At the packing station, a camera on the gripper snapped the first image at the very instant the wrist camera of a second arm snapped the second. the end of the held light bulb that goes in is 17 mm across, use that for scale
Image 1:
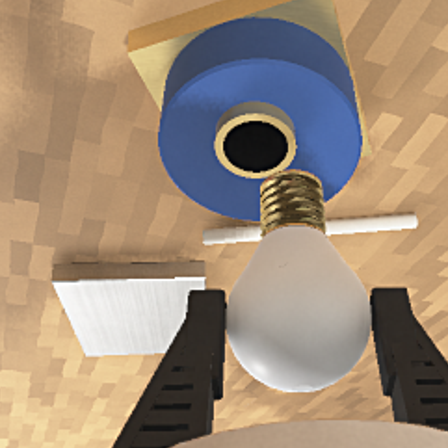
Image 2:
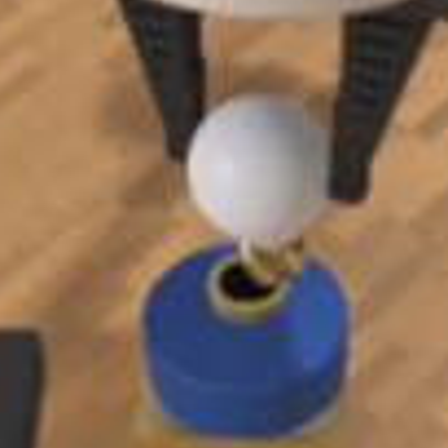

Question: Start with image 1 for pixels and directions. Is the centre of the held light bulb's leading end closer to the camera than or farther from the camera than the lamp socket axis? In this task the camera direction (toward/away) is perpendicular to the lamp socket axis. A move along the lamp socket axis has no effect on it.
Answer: farther
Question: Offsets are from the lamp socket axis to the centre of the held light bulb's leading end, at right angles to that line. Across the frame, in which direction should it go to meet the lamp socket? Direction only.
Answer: left
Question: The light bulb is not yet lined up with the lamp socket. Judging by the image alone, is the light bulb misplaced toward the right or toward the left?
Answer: Toward the right
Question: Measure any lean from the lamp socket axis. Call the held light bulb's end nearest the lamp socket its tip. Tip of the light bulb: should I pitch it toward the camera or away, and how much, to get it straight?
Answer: Away, 12°
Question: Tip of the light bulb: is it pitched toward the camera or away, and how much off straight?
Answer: Toward, 12°
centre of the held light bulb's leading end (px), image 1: [291, 187]
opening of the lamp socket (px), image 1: [255, 147]
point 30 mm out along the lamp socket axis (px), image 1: [256, 228]
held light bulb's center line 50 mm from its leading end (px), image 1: [301, 368]
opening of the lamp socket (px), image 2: [248, 281]
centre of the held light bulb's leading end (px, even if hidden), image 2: [275, 259]
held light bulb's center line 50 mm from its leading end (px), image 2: [255, 134]
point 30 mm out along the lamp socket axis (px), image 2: [244, 198]
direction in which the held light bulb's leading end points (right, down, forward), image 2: [0.07, 0.51, 0.86]
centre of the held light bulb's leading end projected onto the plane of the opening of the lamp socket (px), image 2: [276, 295]
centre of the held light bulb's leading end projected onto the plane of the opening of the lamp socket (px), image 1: [289, 153]
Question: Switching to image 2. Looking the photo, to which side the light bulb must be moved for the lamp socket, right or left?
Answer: Left
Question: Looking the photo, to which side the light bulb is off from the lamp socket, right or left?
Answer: Right
